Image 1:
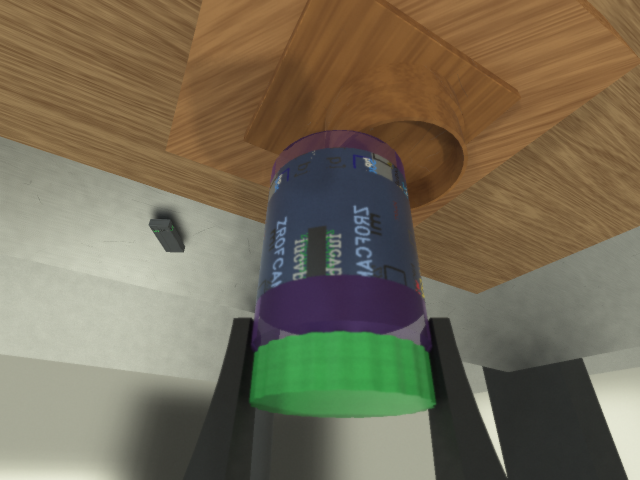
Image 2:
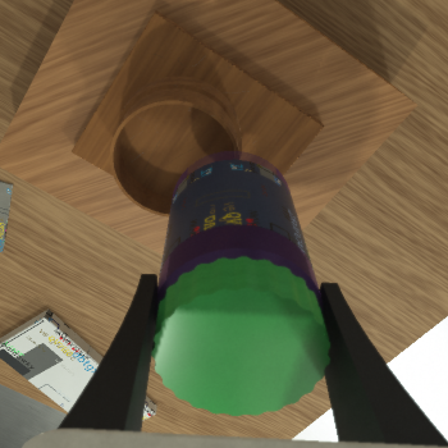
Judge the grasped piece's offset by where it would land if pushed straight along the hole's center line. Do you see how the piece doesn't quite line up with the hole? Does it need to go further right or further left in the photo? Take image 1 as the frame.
It needs to go further right.
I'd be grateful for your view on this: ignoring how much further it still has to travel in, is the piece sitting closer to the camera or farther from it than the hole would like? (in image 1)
closer
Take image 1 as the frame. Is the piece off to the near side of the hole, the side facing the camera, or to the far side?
near
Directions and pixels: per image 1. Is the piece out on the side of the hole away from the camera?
No
